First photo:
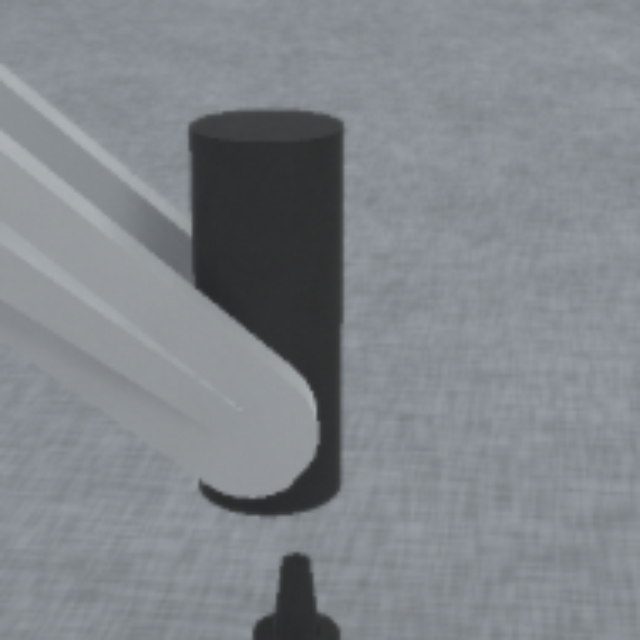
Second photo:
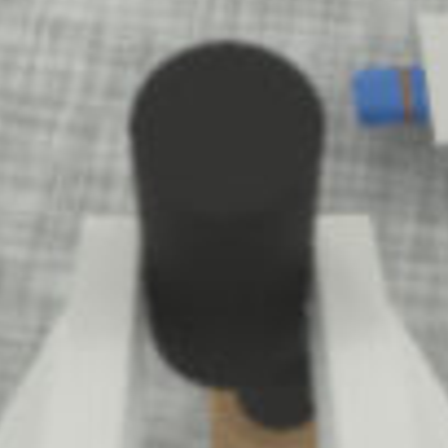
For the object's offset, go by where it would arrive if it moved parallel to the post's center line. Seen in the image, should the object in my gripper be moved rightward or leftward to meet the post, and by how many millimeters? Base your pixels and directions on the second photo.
Rightward, 5.3 mm
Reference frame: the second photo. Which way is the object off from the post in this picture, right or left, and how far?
Left, 5.3 mm
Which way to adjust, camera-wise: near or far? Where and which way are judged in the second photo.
Far.
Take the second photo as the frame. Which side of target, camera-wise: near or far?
Near.
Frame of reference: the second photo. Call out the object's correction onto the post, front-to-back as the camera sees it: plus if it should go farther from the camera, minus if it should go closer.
+2.7 mm
